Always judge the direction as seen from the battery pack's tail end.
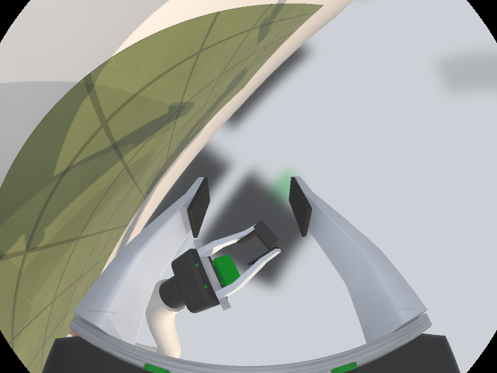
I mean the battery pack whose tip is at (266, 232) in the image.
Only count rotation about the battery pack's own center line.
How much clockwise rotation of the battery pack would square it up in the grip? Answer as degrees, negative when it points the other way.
-12
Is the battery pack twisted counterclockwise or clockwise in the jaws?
Clockwise
